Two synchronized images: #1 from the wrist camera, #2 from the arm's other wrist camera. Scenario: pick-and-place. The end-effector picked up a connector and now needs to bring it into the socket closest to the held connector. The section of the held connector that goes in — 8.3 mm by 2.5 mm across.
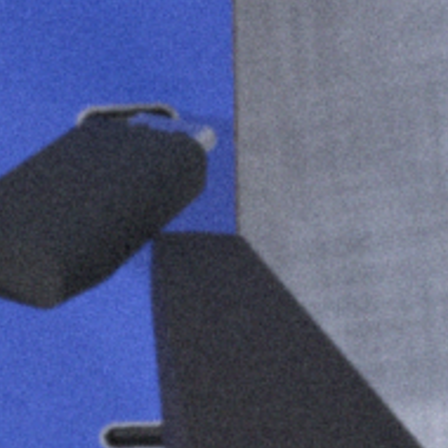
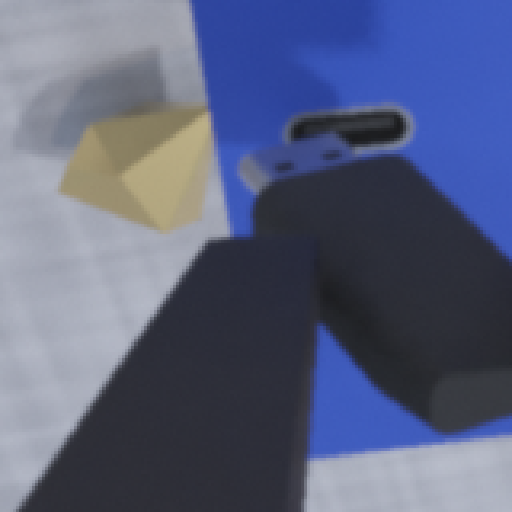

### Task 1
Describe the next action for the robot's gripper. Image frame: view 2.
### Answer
Tilt the connector's back end 25 deg to the left, pivoting on its tip. Turn it 5 deg anticlockwise, as seen from its back end. Shift the connector 4.2 mm to the right and 0.7 mm toward the viewer. Then push it straight in.
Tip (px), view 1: (174, 131)
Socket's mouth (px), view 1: (127, 123)
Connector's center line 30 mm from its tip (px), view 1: (15, 256)
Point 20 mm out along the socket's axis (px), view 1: (126, 217)
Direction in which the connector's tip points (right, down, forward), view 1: [0.44, -0.41, 0.80]
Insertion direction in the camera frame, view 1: [0.03, -0.49, 0.87]
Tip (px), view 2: (290, 156)
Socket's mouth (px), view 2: (348, 130)
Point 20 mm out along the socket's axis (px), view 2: (352, 271)
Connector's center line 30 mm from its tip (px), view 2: (486, 367)
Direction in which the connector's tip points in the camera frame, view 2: [-0.54, -0.47, 0.70]
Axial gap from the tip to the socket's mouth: 2.7 mm
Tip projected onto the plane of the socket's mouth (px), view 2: (290, 138)
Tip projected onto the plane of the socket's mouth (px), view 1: (173, 120)
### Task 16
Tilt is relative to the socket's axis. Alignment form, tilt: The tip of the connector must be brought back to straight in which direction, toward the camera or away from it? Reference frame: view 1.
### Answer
The tip must be brought back 4° toward the camera.
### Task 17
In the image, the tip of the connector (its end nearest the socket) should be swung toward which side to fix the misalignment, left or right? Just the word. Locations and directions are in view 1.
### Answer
left
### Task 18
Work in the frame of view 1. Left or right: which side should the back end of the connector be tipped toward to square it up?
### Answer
Right
